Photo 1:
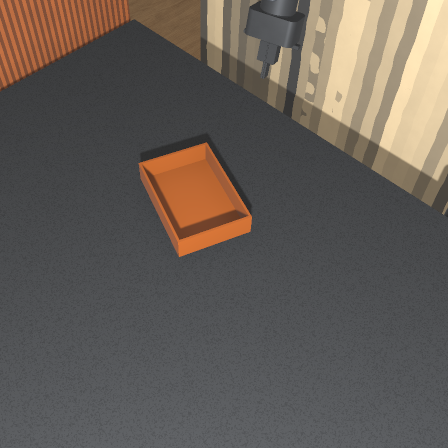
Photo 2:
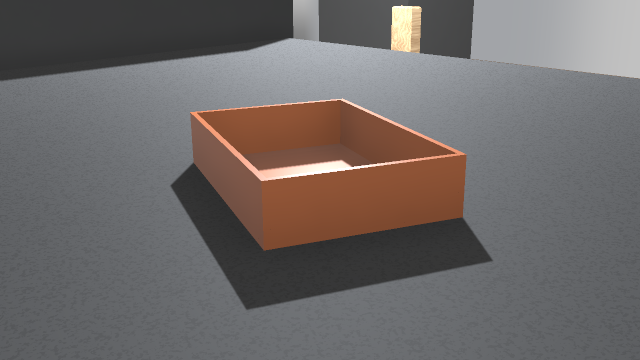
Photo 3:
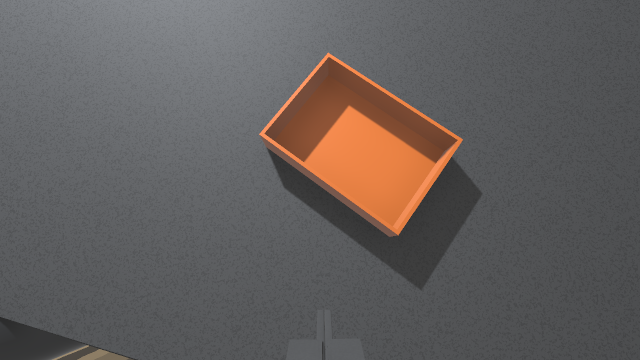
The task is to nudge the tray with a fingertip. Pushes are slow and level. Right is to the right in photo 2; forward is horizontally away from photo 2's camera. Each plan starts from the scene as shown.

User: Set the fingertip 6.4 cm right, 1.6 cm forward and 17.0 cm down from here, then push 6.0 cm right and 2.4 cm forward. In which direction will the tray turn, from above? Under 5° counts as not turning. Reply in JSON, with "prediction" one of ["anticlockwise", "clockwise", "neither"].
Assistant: {"prediction": "anticlockwise"}

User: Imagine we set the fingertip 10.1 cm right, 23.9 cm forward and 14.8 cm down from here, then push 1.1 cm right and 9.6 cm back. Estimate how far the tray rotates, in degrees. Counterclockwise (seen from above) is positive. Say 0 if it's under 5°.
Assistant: 0

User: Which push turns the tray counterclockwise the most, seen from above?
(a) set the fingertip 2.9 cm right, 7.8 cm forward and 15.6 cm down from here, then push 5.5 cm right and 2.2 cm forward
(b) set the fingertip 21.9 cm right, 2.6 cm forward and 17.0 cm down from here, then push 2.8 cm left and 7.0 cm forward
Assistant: (b)

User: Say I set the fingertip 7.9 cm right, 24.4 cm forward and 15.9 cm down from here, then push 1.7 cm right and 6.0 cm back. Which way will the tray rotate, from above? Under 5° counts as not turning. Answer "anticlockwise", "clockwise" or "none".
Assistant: none

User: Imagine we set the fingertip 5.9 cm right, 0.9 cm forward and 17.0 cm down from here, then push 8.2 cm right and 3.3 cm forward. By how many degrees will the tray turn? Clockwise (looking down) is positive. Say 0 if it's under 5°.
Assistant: -27

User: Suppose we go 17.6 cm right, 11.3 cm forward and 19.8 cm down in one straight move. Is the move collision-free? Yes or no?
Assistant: No

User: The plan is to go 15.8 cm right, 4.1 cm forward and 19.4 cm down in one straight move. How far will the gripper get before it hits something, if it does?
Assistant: About 19.6 cm

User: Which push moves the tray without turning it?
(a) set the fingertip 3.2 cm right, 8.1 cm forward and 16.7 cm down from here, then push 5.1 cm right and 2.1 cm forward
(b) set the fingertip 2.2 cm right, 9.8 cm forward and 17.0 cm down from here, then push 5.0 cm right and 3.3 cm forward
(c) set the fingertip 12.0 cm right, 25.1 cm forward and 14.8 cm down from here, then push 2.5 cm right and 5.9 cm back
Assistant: (a)

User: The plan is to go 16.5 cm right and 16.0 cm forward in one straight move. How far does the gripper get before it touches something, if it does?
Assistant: All the way

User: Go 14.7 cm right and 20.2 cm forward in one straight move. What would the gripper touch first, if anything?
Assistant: Nothing

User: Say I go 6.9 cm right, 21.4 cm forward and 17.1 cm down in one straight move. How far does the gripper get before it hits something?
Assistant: About 23.5 cm
